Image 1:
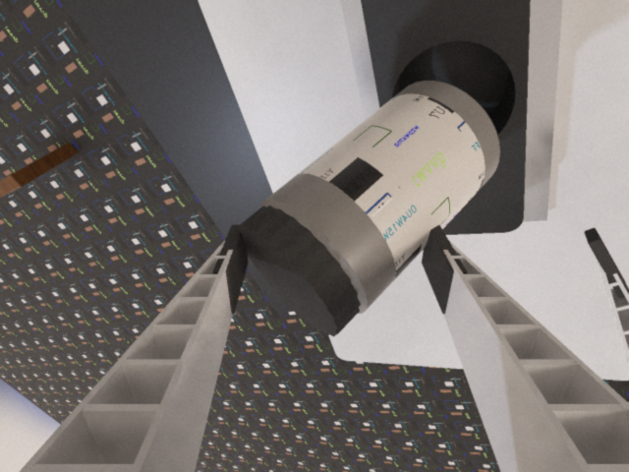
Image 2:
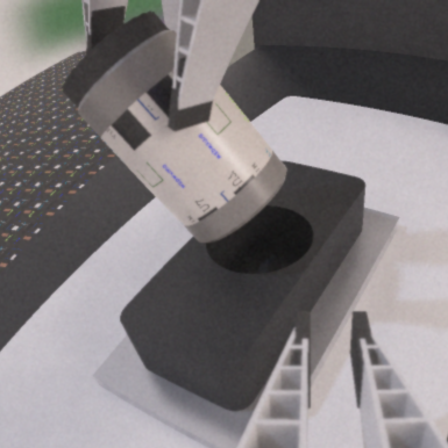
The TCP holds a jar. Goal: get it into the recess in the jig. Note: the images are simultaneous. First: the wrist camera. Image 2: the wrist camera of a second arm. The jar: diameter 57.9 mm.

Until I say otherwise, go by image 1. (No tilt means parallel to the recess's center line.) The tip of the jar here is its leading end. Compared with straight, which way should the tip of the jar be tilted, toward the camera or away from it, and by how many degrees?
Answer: Away from the camera, 13°
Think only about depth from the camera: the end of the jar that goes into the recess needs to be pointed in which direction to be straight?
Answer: Away from the camera
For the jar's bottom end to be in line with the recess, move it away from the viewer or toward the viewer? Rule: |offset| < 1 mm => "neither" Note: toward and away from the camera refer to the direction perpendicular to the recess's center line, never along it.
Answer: Toward
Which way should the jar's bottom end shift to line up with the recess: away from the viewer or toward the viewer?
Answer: Toward
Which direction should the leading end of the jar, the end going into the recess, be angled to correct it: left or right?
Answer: left
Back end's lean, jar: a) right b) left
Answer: b
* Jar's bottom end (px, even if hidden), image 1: (443, 136)
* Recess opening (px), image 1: (450, 104)
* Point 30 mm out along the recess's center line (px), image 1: (449, 127)
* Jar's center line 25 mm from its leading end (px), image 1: (410, 166)
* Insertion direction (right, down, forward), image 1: [0.27, -0.59, 0.76]
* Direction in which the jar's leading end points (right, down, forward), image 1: [0.70, -0.62, 0.36]
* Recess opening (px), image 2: (259, 236)
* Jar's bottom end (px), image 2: (242, 204)
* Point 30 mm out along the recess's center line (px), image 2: (253, 191)
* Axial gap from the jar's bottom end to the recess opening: 24.7 mm
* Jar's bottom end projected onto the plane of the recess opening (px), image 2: (248, 241)
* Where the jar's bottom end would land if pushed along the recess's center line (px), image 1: (444, 117)
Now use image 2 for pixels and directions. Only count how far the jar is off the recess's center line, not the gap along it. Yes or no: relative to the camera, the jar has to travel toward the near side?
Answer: No
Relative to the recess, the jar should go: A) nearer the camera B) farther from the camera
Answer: B
